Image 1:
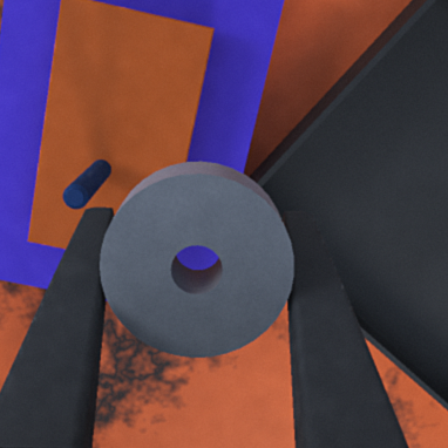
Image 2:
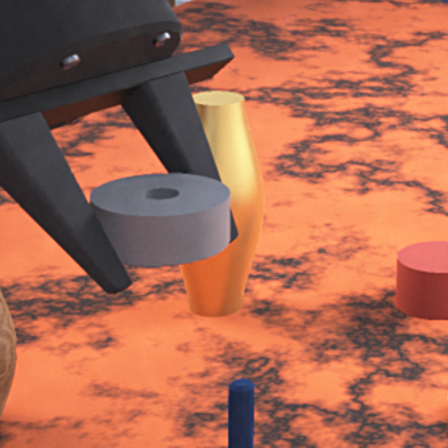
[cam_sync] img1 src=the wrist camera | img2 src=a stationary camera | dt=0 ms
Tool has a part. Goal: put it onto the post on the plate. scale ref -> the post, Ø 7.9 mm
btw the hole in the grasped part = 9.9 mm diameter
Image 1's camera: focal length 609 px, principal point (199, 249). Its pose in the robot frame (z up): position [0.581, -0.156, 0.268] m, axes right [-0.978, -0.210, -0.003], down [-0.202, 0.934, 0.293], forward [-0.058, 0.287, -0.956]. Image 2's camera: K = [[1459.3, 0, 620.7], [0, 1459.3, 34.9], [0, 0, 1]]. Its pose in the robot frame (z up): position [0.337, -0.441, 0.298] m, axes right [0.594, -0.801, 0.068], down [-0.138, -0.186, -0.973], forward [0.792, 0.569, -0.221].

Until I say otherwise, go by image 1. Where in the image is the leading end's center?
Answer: (198, 248)

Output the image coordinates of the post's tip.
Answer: (74, 197)

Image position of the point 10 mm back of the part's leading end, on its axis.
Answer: (197, 263)

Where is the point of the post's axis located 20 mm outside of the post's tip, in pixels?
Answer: (60, 213)

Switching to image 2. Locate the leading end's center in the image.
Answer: (160, 242)

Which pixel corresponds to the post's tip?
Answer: (241, 382)

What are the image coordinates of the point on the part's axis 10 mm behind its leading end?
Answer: (160, 208)

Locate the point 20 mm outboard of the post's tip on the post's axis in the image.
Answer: (242, 322)

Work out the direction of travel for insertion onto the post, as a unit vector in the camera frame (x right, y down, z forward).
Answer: [-0.07, 0.97, 0.22]

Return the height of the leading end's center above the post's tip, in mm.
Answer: 59 mm

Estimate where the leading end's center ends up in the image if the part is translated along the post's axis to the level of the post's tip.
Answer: (161, 435)

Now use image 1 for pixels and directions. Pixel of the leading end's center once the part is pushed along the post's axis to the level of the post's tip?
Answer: (199, 192)

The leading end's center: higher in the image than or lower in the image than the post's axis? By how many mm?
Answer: Higher, 2 mm

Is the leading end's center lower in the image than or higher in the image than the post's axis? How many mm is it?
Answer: Higher, 2 mm

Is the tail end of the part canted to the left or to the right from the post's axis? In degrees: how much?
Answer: Left, 0.7 degrees

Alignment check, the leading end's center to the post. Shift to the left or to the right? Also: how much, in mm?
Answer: Left, 38 mm
